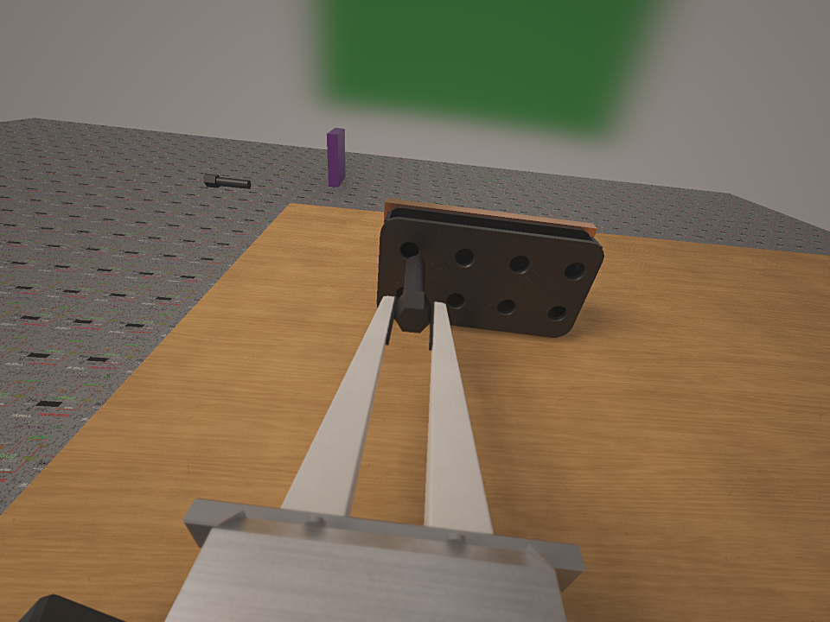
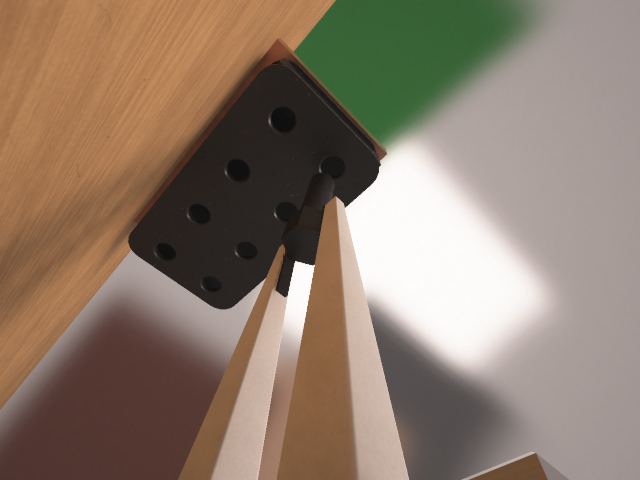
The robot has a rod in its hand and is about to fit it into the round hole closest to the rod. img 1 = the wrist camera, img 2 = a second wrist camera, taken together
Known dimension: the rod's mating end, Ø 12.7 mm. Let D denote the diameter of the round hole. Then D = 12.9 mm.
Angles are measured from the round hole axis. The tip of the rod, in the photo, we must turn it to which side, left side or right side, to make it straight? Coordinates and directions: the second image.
left
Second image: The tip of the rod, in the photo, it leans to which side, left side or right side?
right
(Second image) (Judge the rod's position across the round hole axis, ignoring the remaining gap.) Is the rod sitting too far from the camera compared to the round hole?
Yes
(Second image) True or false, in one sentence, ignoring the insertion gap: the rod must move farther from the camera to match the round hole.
False, it must not move farther from the camera.
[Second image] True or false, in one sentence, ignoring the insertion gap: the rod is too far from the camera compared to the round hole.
True, it is too far from the camera.
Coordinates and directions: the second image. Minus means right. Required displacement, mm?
-4.3 mm
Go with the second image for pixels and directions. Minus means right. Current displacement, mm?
4.3 mm
